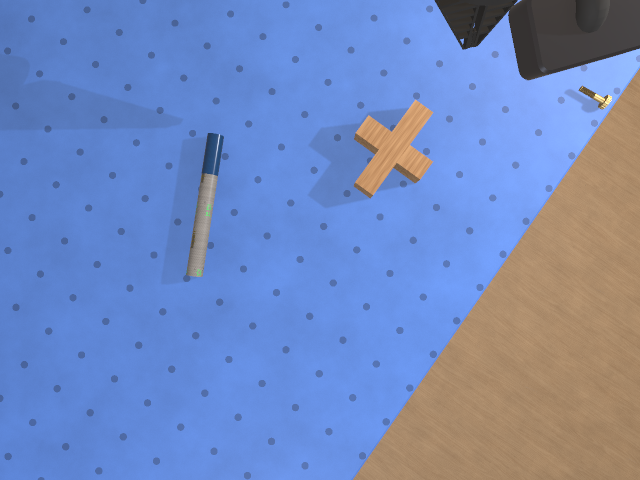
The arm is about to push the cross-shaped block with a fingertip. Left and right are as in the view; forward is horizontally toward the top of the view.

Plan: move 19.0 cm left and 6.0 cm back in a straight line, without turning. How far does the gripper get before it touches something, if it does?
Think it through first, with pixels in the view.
Path of the gripper's tip: (469, 46) to (218, 124)
Height above the table: 12.6 cm to 12.6 cm
Nothing is in the way.
Answer: All the way
